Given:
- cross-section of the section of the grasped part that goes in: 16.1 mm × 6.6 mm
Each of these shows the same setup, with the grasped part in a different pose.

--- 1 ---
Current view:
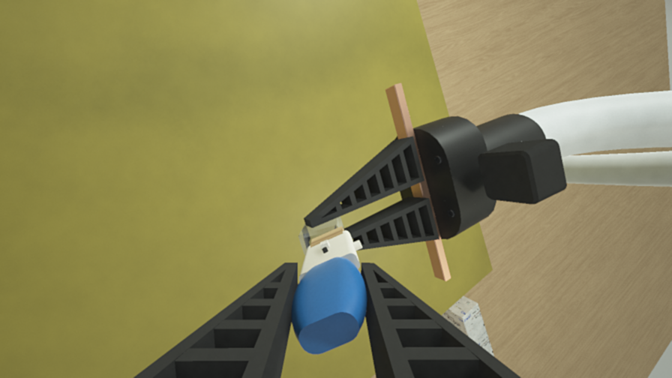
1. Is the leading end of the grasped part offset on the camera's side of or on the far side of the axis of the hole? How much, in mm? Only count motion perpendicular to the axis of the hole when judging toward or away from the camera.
camera's side, 4.4 mm

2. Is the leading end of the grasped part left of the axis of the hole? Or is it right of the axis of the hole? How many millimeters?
right, 4.0 mm

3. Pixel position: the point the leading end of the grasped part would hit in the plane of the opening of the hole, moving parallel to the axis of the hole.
[330, 234]

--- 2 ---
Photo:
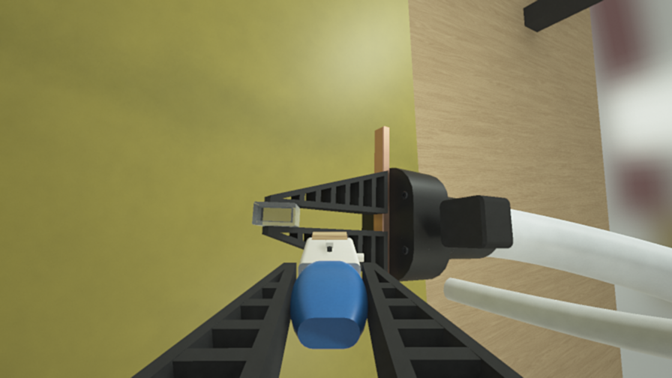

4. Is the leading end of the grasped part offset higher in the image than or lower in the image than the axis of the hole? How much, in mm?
lower, 11.9 mm

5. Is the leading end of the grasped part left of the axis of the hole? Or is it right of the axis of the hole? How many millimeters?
right, 27.5 mm

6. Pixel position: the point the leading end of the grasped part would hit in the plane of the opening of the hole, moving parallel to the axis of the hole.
[329, 238]
